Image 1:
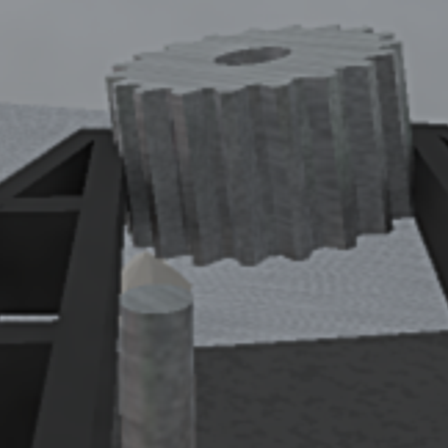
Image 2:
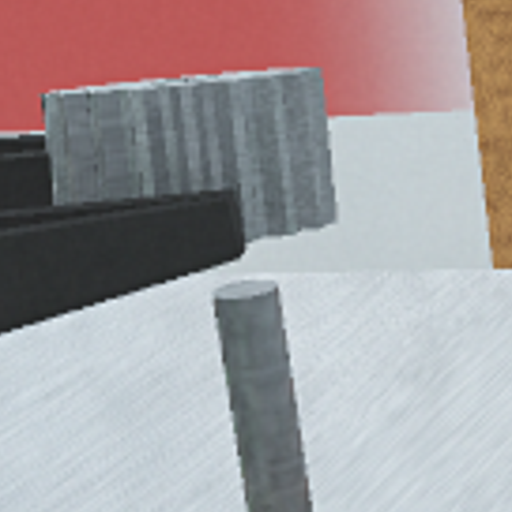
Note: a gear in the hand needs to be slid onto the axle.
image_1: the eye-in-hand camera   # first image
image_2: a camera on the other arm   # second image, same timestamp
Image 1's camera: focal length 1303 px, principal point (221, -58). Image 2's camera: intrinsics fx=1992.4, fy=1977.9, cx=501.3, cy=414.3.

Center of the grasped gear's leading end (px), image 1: (272, 211)
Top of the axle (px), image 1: (156, 298)
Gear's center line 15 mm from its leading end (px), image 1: (253, 59)
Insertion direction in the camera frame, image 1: [0.00, 0.99, 0.13]
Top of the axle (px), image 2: (244, 288)
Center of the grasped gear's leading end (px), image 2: (200, 232)
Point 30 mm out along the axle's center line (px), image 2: (200, 10)
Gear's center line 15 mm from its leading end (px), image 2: (182, 83)
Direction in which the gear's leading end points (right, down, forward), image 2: [0.09, 0.97, 0.21]
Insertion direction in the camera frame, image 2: [0.11, 0.94, 0.32]
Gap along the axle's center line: 9.1 mm
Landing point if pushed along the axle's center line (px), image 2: (215, 319)
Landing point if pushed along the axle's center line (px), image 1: (271, 303)
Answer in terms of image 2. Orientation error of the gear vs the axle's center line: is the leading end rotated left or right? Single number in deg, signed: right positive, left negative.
-2.3
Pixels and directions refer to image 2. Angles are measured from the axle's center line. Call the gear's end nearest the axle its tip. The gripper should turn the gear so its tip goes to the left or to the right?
So the tip goes to the right.
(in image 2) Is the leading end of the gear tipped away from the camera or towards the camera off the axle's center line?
Towards
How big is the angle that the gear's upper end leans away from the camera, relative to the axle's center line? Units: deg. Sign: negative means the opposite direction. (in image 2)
6.6
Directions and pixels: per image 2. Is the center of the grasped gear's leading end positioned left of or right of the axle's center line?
Left
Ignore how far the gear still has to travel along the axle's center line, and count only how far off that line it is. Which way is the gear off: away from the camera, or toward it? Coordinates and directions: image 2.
toward
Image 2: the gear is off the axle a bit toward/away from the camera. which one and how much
toward, 10.6 mm
